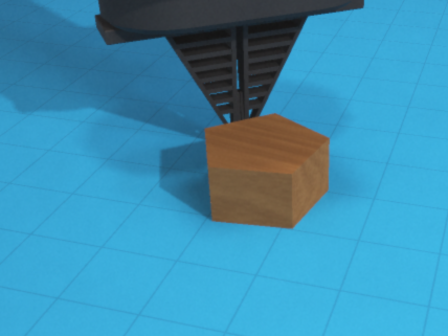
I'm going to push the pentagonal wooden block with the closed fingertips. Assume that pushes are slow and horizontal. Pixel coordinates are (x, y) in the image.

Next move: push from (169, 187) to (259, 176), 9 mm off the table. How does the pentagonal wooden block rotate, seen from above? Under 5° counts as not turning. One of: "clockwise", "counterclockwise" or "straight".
straight
